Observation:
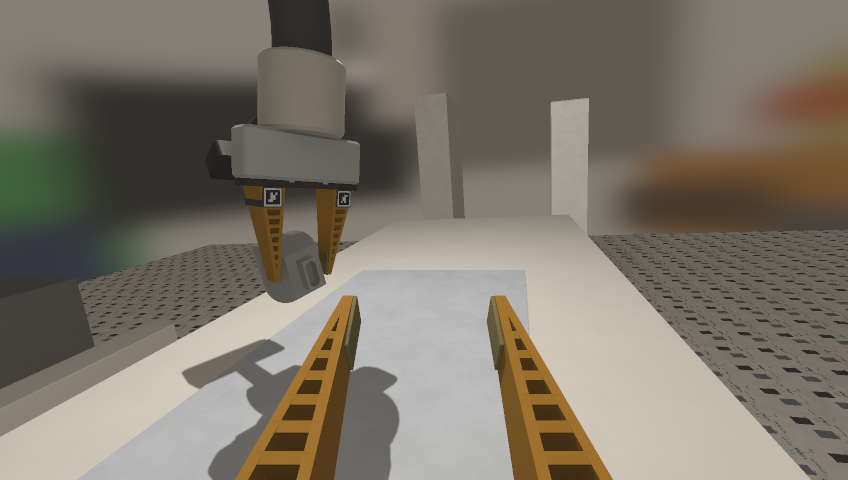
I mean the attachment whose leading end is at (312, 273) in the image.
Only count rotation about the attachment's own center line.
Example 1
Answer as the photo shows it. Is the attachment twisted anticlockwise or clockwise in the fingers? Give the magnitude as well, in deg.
anticlockwise, 18°
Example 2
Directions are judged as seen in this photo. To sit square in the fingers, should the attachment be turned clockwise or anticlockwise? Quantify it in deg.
clockwise, 18°
